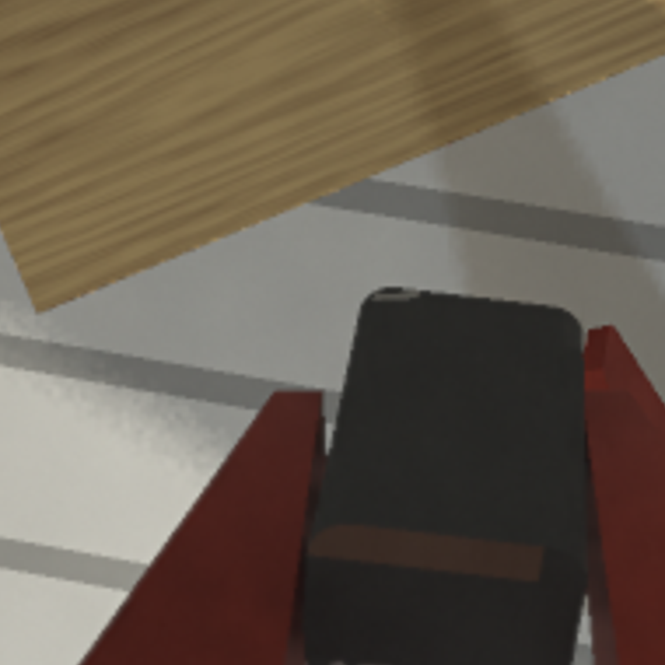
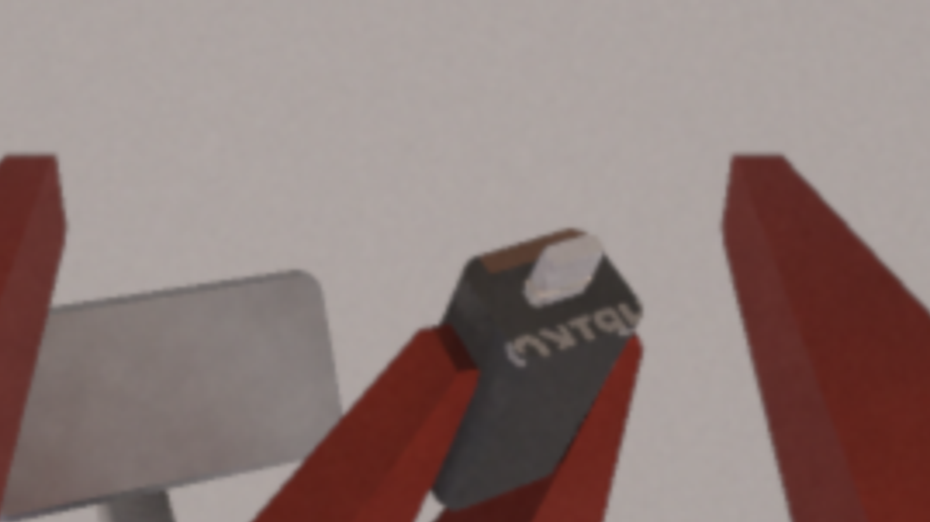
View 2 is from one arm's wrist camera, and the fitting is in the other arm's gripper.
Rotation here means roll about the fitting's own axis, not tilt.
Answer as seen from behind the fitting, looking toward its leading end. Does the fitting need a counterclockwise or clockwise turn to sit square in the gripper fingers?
Counterclockwise
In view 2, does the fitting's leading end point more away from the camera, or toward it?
Toward
